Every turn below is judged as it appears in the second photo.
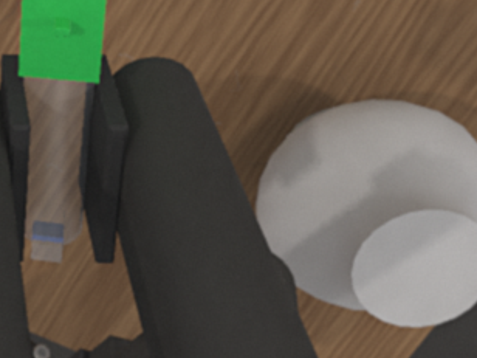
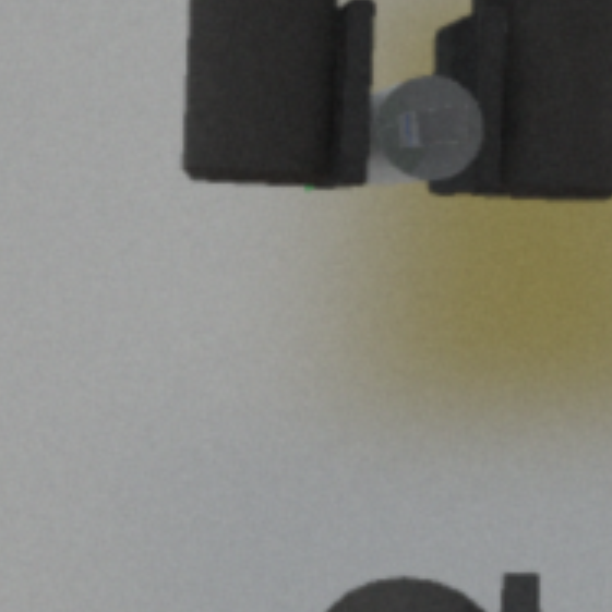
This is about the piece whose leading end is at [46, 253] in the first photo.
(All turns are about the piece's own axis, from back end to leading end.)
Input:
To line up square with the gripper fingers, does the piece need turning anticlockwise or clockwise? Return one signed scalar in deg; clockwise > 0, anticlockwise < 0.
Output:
+9

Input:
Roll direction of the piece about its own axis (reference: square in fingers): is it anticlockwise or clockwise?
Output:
anticlockwise

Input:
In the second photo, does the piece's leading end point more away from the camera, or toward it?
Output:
toward
